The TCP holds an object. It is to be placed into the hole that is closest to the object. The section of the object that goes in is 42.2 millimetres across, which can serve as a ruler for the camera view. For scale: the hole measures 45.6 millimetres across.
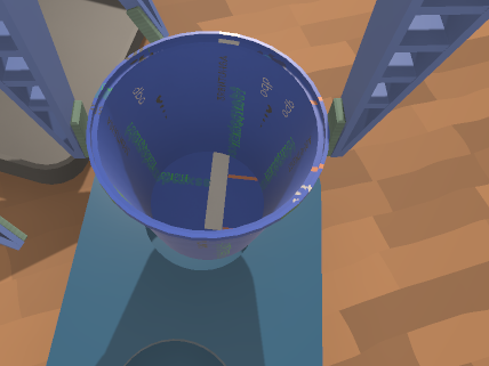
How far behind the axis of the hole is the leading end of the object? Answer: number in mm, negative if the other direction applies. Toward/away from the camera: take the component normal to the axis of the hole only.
-5

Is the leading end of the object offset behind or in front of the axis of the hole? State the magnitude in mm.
In front, 5 mm

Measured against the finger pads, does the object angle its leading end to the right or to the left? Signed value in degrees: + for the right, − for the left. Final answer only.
0

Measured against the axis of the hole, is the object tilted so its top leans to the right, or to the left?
Left

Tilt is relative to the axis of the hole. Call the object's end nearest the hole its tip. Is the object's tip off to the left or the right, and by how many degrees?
The right, 5°

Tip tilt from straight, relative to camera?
2° away from the camera.
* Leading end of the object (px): [207, 202]
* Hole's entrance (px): [200, 215]
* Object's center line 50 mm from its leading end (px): [206, 129]
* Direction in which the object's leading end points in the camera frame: [0.03, 0.49, 0.87]
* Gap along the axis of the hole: 26 mm
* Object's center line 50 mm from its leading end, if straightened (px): [224, 127]
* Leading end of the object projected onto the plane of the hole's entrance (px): [201, 228]
